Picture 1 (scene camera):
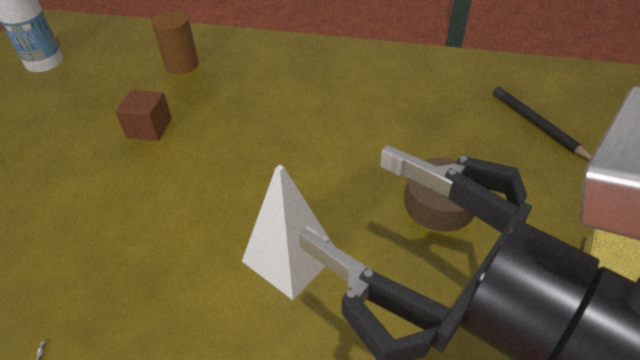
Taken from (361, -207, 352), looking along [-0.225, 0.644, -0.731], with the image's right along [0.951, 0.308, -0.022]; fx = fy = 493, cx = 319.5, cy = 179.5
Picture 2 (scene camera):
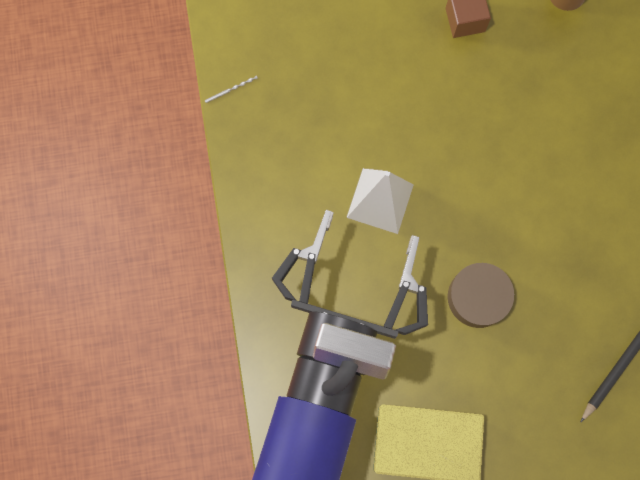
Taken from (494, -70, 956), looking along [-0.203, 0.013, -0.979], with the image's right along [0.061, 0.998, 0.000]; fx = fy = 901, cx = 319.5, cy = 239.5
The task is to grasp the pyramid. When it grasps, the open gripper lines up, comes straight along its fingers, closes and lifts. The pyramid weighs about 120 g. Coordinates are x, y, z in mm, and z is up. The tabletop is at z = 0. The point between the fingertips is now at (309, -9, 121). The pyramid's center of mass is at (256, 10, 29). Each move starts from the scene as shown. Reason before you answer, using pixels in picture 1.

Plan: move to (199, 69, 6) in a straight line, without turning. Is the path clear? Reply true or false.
Path of the gripper's tip: (346, 193) to (254, 188)
Height above the table: 121 mm to 6 mm
After 106 mm, a finger hits the pyramid at (266, 234).
Answer: false

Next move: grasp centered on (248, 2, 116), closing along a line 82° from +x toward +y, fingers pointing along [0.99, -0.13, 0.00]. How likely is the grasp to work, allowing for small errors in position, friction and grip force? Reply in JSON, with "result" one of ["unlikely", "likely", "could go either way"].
Open fingertips: (232, 206) and (289, 132)
Their height above the table: 116 mm
Way in: clear.
Between the pads: nothing. They close 5 mm short of it.
Answer: {"result": "unlikely"}

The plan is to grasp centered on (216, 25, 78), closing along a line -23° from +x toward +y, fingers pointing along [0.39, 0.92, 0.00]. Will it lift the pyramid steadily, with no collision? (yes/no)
Open fingertips: (209, 150) and (277, 195)
Their height above the table: 78 mm
Way in: a finger hits the pyramid at (270, 209).
Answer: no

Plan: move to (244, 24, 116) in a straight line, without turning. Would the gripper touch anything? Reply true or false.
Path of the gripper's tip: (346, 193) to (270, 143)
Height above the table: 121 mm to 116 mm
Nothing is in the way.
Answer: false

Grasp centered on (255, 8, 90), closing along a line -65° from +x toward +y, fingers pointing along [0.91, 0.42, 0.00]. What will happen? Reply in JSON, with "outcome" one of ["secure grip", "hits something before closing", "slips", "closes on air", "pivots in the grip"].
Open fingertips: (275, 151) and (283, 231)
Their height above the table: 90 mm
Way in: clear.
The fingers overlap it by 9 mm from their tips.
They meet a corner or a slope.
That's too steep for friction to hold.
Answer: {"outcome": "slips"}

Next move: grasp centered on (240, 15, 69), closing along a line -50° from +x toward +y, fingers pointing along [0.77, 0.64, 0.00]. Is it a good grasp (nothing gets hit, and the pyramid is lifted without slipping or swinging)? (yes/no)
Open fingertips: (252, 163) and (282, 233)
Their height above the table: 69 mm
Way in: clear.
The fingers overlap it by 9 mm from their tips.
They meet a corner or a slope.
That's too steep for friction to hold.
Answer: no
